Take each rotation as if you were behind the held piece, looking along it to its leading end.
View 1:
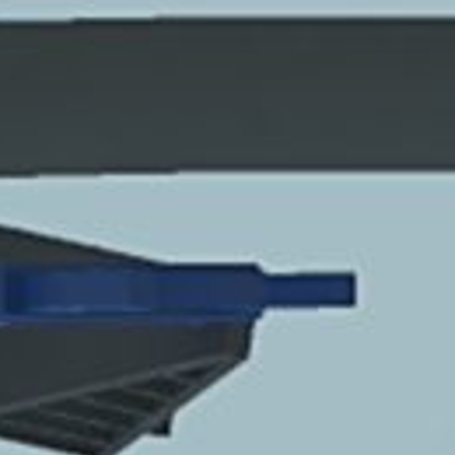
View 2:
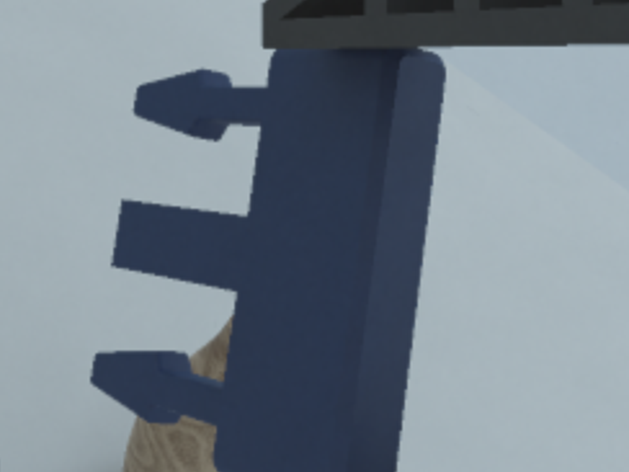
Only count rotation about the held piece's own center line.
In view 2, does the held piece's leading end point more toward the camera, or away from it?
Away
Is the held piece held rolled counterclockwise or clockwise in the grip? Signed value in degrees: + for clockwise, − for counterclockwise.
+12.4
